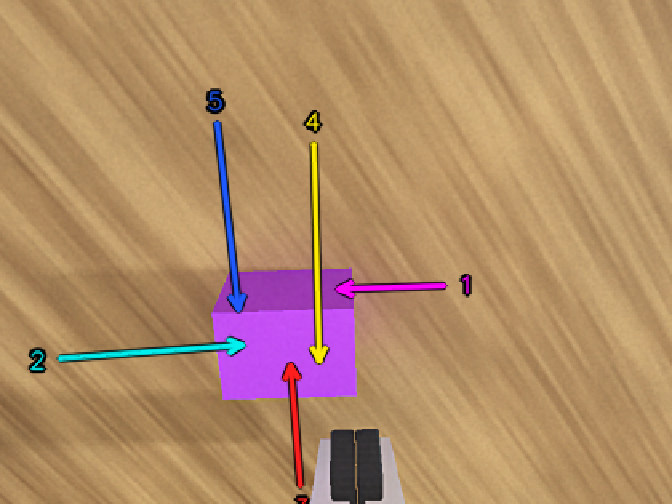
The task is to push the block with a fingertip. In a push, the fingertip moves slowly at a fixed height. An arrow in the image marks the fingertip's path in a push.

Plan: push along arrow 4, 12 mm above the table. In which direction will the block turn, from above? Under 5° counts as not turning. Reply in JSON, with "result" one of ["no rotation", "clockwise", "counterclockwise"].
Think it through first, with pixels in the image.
The push goes from [313, 144] to [319, 361].
In the image, it goes mostly down.
The center of mass is at [290, 331]. Projected to the push's height, it's at [288, 339].
The push's line passes right of the center of mass.
Pushing down, right of the center of mass, turns it clockwise.
Answer: {"result": "clockwise"}
